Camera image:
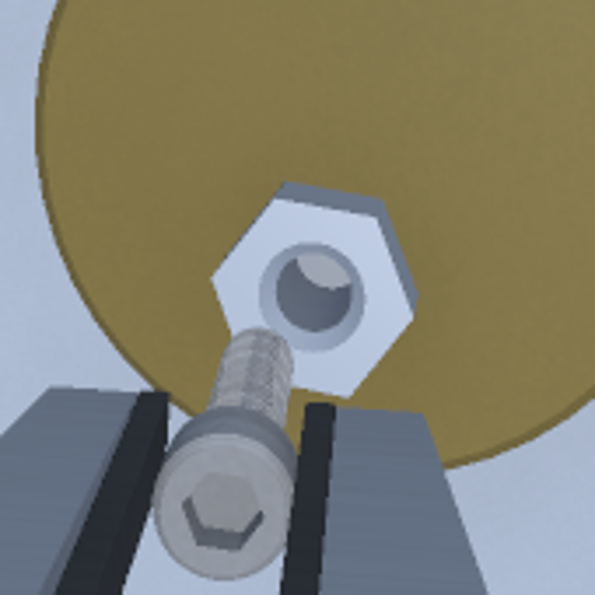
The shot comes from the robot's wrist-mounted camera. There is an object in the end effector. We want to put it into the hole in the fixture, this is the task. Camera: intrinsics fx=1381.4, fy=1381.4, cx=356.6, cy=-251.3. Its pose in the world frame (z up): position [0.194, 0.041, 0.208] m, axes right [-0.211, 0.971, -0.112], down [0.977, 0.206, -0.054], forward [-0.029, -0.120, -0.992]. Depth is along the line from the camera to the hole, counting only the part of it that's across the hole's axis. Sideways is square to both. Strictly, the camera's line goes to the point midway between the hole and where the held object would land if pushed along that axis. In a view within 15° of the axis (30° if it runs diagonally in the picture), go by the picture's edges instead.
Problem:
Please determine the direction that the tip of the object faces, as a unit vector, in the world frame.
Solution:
[0.01, -0.09, -1.00]
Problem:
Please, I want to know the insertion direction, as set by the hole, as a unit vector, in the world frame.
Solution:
[0.00, 0.00, -1.00]
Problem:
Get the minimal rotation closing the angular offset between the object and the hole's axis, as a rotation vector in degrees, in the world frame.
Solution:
[5, 0, 0]
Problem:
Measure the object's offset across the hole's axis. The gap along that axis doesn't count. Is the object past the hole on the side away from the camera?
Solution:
Yes
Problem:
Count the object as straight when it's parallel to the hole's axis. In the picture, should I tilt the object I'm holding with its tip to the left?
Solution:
No
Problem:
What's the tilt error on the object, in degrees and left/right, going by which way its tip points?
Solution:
4.9° left
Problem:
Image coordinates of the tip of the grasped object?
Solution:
(258,362)
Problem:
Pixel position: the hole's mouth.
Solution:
(311,297)
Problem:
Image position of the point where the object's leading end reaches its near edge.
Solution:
(272,329)
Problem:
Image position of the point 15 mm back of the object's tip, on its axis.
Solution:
(237,448)
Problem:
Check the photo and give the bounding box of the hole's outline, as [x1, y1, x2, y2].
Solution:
[273, 257, 350, 337]
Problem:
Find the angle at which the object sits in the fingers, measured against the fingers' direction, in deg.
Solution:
0.0
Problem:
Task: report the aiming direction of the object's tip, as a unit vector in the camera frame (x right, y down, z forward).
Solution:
[0.02, 0.04, 1.00]
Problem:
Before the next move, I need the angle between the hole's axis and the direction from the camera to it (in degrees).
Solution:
20.2
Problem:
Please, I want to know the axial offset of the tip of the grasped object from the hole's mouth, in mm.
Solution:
11.9
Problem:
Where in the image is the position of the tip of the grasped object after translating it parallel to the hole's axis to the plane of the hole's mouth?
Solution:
(282,311)
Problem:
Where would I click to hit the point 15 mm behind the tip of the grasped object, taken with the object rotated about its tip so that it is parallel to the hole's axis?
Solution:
(219,445)
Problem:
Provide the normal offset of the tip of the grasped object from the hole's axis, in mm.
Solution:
2.9
